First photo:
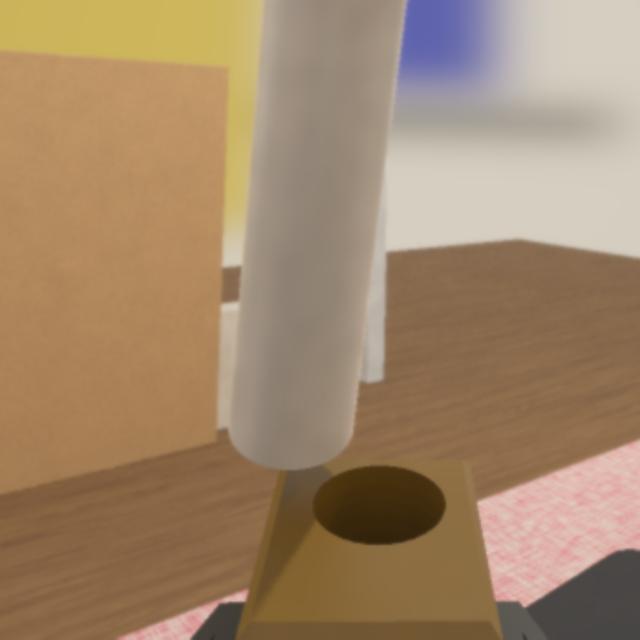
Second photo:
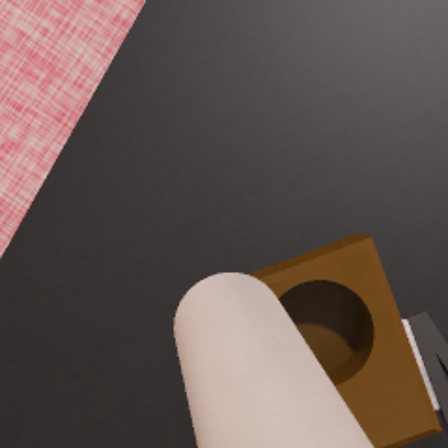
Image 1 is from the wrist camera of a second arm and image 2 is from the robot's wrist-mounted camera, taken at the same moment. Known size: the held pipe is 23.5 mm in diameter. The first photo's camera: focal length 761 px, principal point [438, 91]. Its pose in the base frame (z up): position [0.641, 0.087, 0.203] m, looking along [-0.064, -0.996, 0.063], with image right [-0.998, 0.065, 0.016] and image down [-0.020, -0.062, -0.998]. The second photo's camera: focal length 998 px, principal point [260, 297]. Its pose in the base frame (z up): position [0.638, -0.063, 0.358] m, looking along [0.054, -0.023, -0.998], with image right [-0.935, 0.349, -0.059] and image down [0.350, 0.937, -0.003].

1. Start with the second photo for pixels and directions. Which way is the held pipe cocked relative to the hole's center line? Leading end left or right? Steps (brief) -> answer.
Leading end at [229, 326]
50 mm back along its center line: [263, 409]
If it were straight, that would be at [219, 367]
The difference has a component of 43.5 px right
At about 6.15 px/mm, that's 43.5 / 6.15 = 7.1 mm
Its back end leans asin(7.1 / 50) = 8° that way, so its leading end points left
=> Left

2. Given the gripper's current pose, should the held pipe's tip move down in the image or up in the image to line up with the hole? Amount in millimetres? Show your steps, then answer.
Leading end at [229, 326], hole at [319, 334]
Gap along the axis ≈ 9.1 mm
Pushed straight in, it lands at [230, 321]
Its miss has a component of 13.4 px up in the image
Scale that way ≈ 4.49 px/mm
Offset = 13.4 / 4.49 = 3.0 mm
=> Down, 3.0 mm

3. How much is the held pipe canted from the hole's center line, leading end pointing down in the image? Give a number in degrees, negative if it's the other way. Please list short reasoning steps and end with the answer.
Leading end at [229, 326]
50 mm back along its center line: [263, 409]
If it were straight, that would be at [219, 367]
The difference has a component of 42.9 px down in the image
At about 6.06 px/mm, that's 42.9 / 6.06 = 7.1 mm
Its back end leans asin(7.1 / 50) = 8° that way, so its leading end points up in the image
=> -8
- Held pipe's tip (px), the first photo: [291, 425]
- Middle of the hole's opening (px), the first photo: [379, 501]
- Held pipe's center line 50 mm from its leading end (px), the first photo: [316, 181]
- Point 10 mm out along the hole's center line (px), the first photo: [381, 448]
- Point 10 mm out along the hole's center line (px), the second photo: [322, 341]
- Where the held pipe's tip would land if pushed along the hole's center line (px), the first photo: [290, 471]
